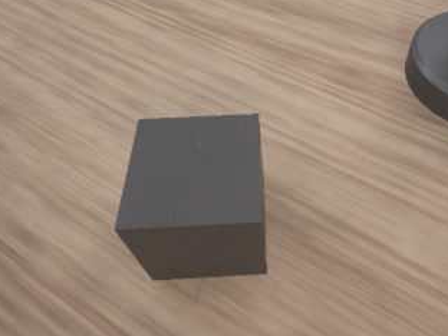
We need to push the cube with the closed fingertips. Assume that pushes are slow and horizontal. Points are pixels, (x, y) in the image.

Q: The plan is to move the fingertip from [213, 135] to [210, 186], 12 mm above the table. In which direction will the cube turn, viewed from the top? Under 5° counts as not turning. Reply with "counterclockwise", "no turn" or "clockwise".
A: no turn
